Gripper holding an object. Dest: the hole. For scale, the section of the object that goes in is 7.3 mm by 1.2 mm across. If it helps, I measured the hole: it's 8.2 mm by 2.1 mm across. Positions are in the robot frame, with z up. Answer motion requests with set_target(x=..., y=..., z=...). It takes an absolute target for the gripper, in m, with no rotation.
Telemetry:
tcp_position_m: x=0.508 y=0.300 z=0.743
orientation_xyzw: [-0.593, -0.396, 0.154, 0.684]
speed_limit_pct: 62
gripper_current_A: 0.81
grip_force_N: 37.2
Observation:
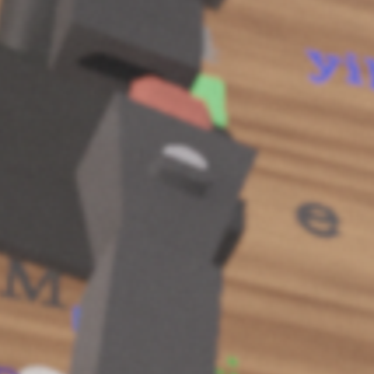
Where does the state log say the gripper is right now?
x=0.508 y=0.300 z=0.743
